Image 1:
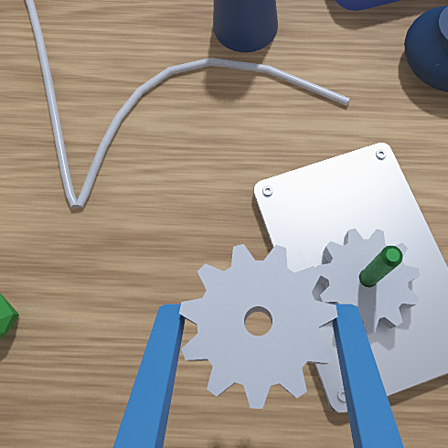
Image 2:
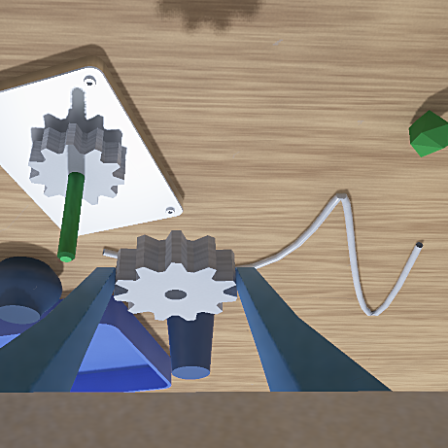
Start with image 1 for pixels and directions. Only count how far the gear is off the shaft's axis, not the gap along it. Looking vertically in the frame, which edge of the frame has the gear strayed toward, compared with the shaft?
The bottom edge

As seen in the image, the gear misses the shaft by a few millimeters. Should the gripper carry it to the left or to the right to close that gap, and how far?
To the right, 38.7 mm

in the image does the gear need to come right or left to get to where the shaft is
right
